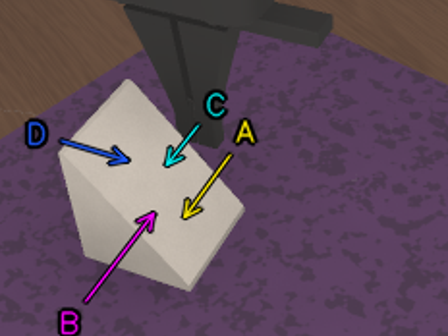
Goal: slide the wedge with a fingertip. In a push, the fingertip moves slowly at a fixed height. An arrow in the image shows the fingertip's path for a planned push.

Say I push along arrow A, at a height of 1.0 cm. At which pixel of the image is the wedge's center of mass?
(145, 194)

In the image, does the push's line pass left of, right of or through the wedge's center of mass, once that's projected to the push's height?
Right of it

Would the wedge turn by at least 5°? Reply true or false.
true
